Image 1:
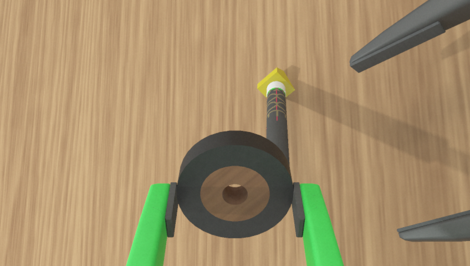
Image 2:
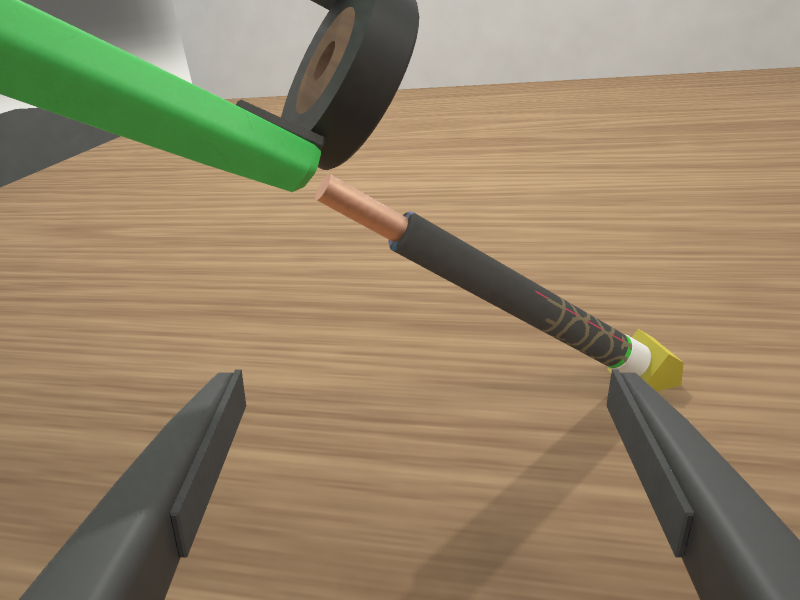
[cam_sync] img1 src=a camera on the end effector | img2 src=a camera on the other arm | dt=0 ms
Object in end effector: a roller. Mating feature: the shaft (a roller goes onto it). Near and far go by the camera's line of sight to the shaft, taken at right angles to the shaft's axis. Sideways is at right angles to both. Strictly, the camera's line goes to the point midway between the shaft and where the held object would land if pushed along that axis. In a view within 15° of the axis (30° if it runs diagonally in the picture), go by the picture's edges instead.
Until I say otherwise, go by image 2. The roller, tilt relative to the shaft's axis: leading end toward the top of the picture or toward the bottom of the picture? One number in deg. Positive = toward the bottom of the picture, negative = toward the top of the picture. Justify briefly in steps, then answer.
Leading end at [365, 85]
10 mm back along its center line: [324, 60]
If it were straight, that would be at [324, 58]
The difference has a component of 2.4 px toward the bottom of the picture
At about 5.08 px/mm, that's 2.4 / 5.08 = 0.5 mm
Its back end leans asin(0.5 / 10) = 3° that way, so its leading end points toward the top of the picture
=> -3
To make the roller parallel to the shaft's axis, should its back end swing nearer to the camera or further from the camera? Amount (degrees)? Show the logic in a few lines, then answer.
Leading end at [365, 85]
10 mm back along its center line: [324, 60]
If it were straight, that would be at [324, 58]
The difference has a component of 0.5 px nearer to the camera
At about 0.95 px/mm, that's 0.5 / 0.95 = 0.5 mm
Its back end leans asin(0.5 / 10) = 3° that way, so its leading end points further from the camera
=> 3° further
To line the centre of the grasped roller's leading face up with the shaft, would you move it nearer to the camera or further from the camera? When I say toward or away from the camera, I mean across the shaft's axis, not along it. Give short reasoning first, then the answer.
Image 2: leading end at [365, 85], shaft at [322, 186]
Image 1: leading end at [234, 177], shaft at [278, 209]
Let g be the gap along the axis, d the offset away from image 2's camera, and s the offset downward in image 2
s ≈ -23.0 mm
In image 2 it looks 2.1 mm out along the axis: 0.97 g + 0.25 d + 0.02 s = 2.1
In image 1 it looks -15.1 mm across the axis (right is positive): -0.69 d + 0.72 s = -15.1
Solving: g = 3.2 mm, d = -2.1 mm
=> further
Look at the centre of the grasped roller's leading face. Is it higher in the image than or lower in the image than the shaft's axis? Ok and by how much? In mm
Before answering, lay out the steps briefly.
Leading end at [365, 85], shaft at [322, 186]
Gap along the axis ≈ 3.2 mm
Pushed straight on, it lands at [378, 94]
Its miss has a component of 108.1 px toward the top of the picture
Scale that way ≈ 4.7 px/mm
Offset = 108.1 / 4.7 = 23.0 mm
=> 23.0 mm higher
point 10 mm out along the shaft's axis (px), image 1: [278, 227]
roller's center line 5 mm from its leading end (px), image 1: [234, 185]
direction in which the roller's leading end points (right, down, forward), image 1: [0.00, -0.50, 0.86]
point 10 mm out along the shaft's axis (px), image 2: [282, 164]
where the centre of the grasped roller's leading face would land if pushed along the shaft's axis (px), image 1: [235, 172]
